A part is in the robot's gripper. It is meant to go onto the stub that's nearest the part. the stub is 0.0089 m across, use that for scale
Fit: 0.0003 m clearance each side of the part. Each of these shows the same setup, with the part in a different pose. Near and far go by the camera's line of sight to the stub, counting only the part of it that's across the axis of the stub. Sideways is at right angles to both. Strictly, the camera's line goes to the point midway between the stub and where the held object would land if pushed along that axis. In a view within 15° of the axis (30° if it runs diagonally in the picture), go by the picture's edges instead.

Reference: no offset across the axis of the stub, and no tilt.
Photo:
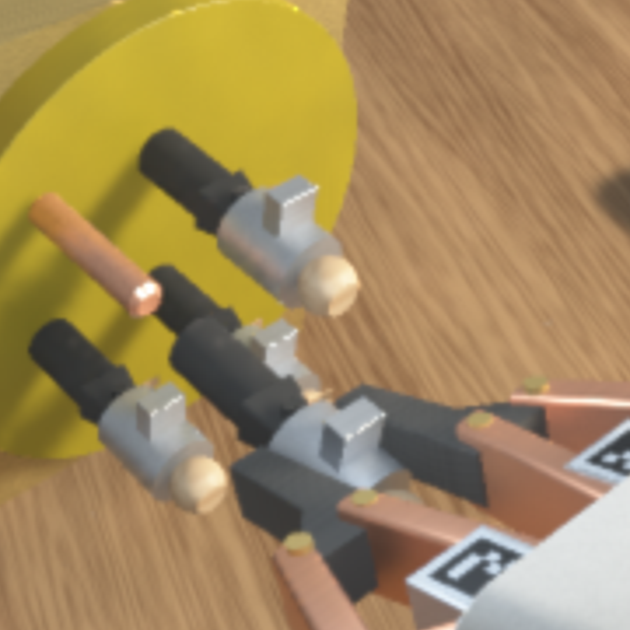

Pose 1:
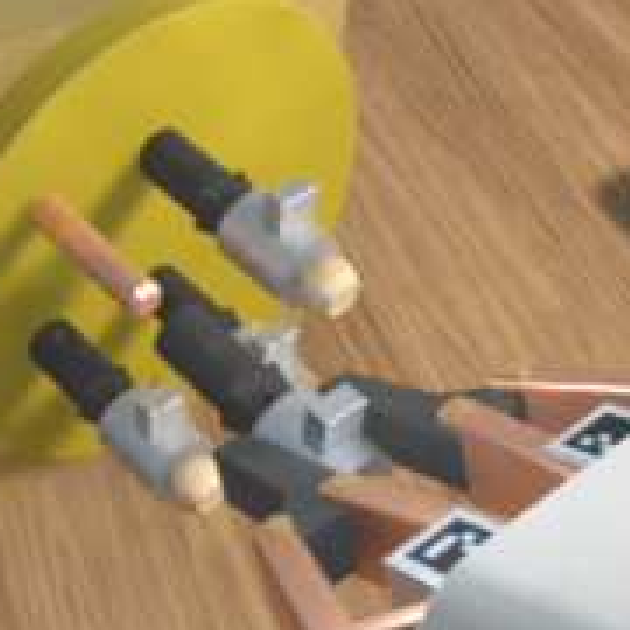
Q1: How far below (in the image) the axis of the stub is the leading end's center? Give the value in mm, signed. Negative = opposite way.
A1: 0
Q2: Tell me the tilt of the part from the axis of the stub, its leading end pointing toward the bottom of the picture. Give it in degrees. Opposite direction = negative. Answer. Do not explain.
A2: 0
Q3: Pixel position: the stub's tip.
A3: [149, 303]
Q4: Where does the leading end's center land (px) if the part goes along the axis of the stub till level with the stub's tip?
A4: [149, 303]

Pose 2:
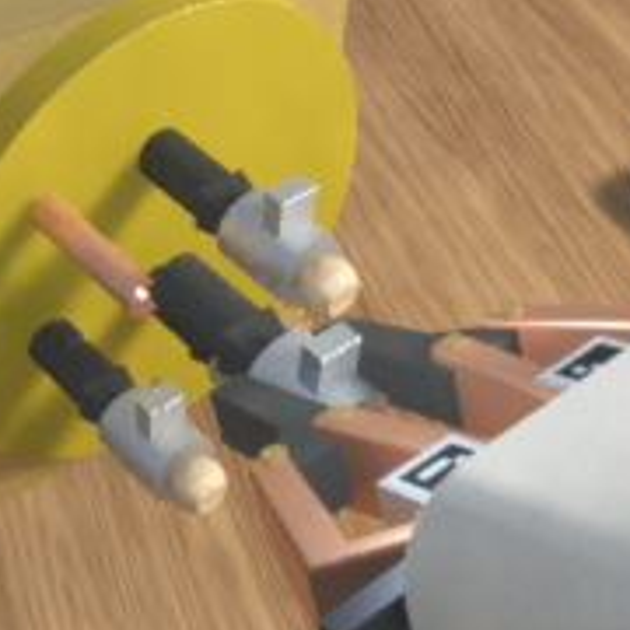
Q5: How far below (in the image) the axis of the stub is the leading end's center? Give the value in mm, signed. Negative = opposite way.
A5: -8
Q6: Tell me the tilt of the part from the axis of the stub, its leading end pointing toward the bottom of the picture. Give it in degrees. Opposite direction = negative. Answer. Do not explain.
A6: 0
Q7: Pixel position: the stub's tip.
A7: [149, 303]
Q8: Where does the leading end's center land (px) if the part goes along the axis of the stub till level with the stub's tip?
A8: [168, 273]
